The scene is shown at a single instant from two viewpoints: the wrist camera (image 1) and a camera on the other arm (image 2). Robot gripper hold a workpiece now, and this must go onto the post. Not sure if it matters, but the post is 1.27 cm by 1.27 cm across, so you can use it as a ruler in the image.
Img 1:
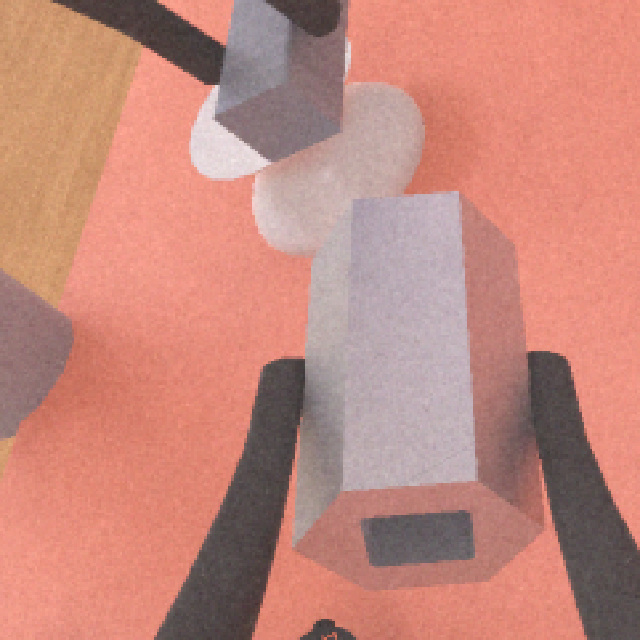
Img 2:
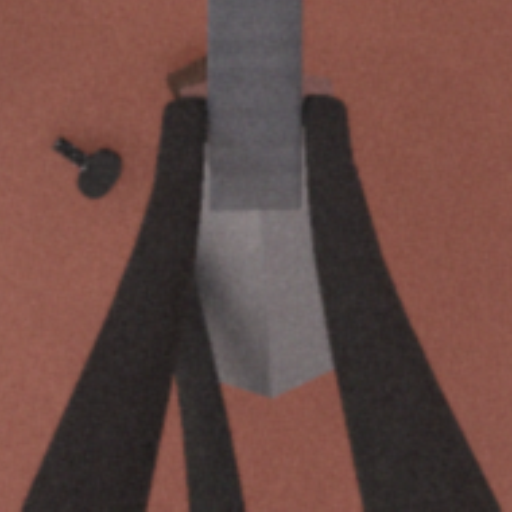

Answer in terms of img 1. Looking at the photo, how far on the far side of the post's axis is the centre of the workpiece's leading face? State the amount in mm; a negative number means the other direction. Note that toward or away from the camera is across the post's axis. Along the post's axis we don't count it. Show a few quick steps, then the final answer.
Img 1: leading end at (413, 251), post at (278, 124)
Img 2: leading end at (256, 100), post at (255, 184)
Let g be the gap along the axis, d the offset away from img 1's camera, and s the offset to the right in img 1
s ≈ 20.1 mm
In img 1 it looks 16.9 mm out along the axis: 0.79 g + 0.61 d - 0.05 s = 16.9
In img 2 it looks -13.1 mm out along the axis: 0.86 g - 0.39 d - 0.31 s = -13.1
Solving: g = 3.4 mm, d = 25.0 mm
=> 25.0

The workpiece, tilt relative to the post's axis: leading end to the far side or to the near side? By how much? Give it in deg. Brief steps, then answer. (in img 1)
If it were straight, the workpiece would be seen about 58° from end-on
It's seen about 53° from end-on
Its back end leans 58 - 53 = 5° to the near side, so its leading end points to the far side
=> Far side, 5°

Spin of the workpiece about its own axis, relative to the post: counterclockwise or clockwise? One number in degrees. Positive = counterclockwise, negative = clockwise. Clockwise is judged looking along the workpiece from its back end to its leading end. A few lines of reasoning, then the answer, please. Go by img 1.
Across its leading end, its midline runs from (318, 258) to (508, 243)
Matched to the post, that would run from (336, 285) to (494, 214)
So it's rolled about 30° clockwise
=> -30

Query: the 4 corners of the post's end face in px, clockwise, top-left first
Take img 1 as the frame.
(210, 117), (284, 81), (344, 131), (271, 163)

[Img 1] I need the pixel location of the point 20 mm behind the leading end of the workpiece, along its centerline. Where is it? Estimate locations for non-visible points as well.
(415, 373)

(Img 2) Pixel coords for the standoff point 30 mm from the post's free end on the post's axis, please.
(254, 381)

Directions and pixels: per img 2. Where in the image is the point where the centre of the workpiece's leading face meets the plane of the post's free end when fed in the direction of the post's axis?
(256, 81)

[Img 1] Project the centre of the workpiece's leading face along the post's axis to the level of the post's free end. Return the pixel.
(413, 231)

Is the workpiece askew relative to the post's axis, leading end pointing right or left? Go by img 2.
Left
